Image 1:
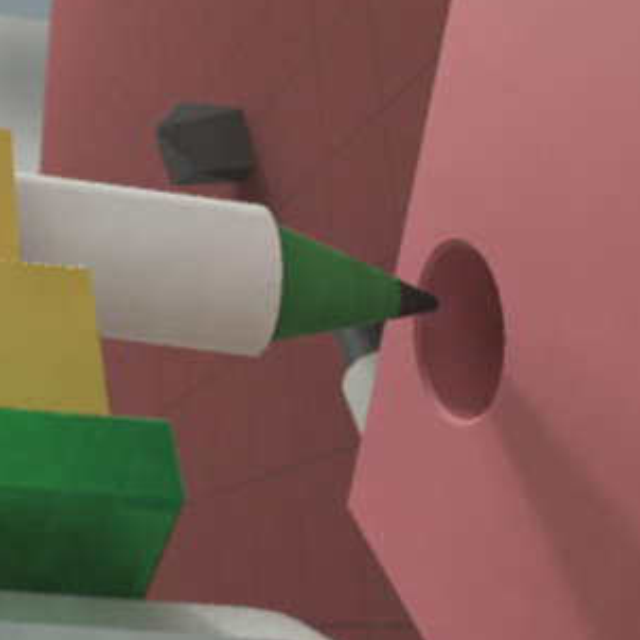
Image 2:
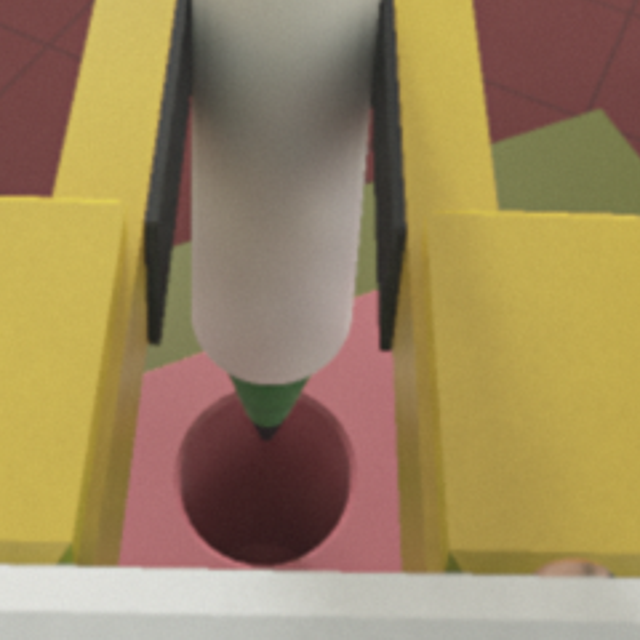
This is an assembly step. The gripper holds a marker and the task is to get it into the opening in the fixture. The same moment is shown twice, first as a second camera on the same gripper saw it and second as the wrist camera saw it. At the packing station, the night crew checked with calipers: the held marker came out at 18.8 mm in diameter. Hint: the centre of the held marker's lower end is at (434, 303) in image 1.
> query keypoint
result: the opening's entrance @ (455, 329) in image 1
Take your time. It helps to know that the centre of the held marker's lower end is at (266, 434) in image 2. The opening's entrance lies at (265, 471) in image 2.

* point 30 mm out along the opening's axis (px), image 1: (224, 298)
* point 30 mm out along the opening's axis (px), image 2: (273, 312)
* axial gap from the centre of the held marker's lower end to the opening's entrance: 1.2 mm
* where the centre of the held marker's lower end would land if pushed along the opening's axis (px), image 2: (266, 439)
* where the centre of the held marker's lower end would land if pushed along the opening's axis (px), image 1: (443, 304)

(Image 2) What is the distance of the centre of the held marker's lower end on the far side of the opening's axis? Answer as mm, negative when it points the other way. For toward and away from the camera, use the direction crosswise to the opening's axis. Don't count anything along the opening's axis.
4.0

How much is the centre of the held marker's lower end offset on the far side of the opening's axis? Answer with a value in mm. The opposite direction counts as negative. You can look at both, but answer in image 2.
4.0

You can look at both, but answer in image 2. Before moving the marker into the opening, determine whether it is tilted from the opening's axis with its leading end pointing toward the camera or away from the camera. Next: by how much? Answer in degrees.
0.0°
